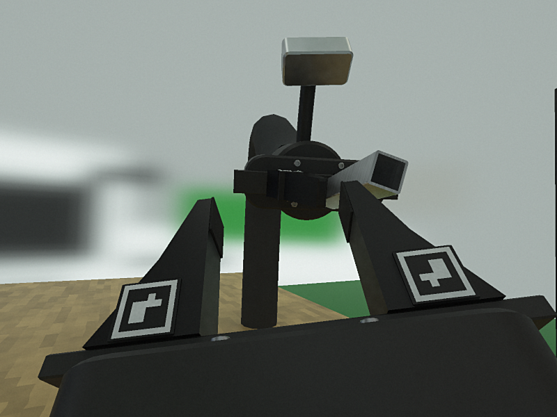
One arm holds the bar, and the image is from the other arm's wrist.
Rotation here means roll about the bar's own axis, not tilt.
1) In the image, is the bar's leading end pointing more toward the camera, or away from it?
Toward

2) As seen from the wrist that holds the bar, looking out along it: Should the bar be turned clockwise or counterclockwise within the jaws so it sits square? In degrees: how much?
Clockwise, 17 deg

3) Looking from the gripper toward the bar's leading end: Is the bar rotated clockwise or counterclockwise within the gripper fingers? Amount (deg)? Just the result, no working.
Counterclockwise, 17 deg
